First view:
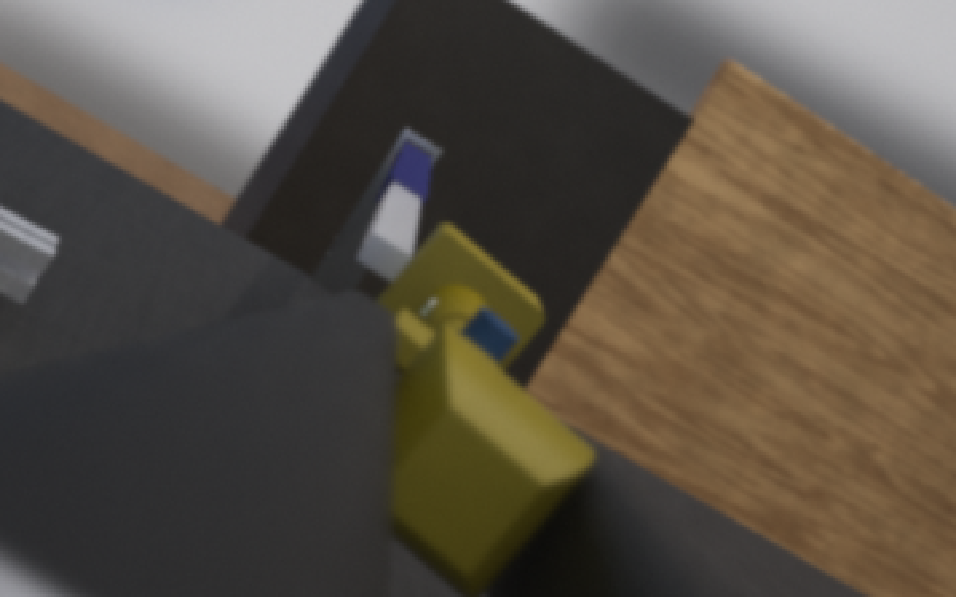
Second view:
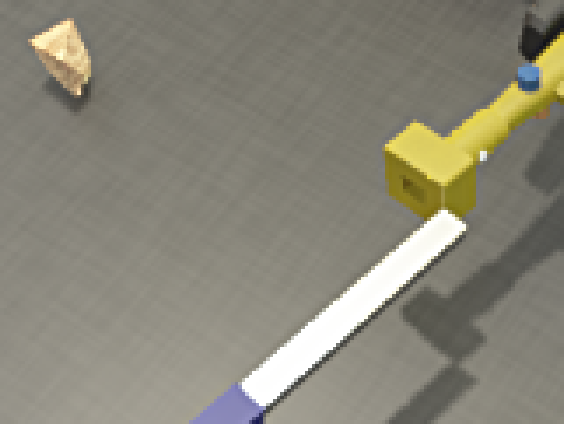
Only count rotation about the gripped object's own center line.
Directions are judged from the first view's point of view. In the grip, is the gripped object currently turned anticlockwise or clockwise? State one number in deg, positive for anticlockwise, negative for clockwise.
-8
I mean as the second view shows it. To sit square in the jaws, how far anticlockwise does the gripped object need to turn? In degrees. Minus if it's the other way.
-8
